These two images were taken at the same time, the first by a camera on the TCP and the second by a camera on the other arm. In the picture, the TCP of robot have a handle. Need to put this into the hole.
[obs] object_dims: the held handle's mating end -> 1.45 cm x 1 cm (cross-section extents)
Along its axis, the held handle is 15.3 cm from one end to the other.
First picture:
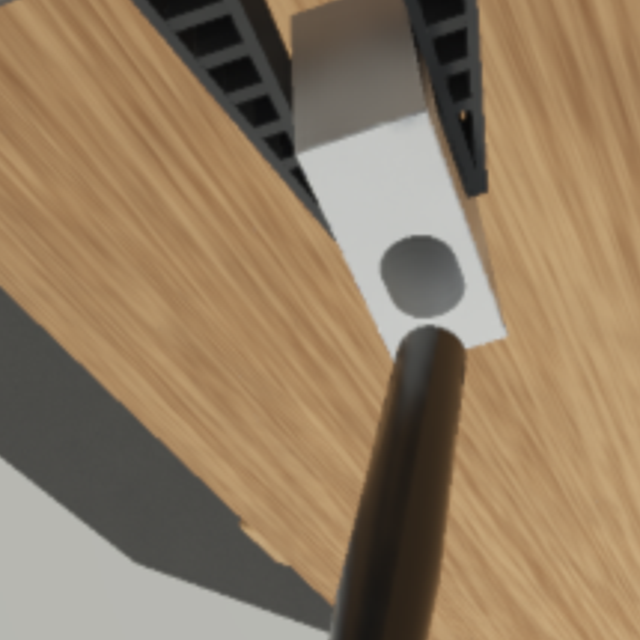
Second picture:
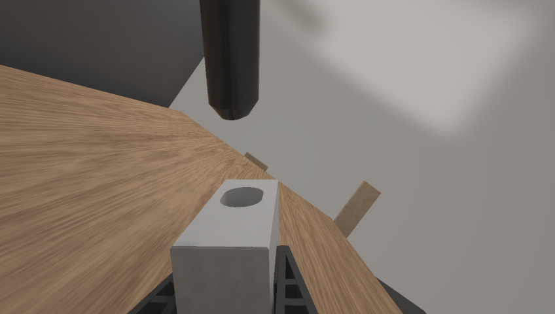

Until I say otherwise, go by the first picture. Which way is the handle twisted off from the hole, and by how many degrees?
Clockwise, 31°

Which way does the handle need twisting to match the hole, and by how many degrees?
Counterclockwise, 31°

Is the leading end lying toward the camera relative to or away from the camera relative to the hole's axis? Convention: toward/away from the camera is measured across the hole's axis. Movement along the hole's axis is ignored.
Toward

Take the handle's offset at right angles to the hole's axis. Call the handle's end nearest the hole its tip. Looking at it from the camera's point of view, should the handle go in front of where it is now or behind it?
behind

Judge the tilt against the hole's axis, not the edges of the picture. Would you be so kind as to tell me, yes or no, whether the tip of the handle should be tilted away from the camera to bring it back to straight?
No

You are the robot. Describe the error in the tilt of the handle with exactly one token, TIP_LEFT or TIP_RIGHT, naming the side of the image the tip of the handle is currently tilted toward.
TIP_RIGHT

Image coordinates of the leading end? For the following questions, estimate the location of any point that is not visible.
[430, 359]

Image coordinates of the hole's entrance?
[423, 278]

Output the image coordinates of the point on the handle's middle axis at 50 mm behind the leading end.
[393, 556]

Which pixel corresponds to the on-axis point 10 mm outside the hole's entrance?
[429, 316]

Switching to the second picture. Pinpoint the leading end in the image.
[235, 114]

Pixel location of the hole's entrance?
[242, 196]

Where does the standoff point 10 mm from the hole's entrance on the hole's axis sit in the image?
[241, 164]

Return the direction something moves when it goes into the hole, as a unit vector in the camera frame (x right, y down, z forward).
[0.01, 0.98, 0.21]

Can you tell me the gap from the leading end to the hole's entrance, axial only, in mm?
25 mm

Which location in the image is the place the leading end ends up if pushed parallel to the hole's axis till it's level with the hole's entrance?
[239, 202]

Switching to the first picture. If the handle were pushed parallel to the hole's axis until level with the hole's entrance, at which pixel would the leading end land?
[414, 255]

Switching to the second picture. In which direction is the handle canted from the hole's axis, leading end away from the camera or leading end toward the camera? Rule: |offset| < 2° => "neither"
Away

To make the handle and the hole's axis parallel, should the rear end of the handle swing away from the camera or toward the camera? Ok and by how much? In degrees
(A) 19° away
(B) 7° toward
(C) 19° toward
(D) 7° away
A
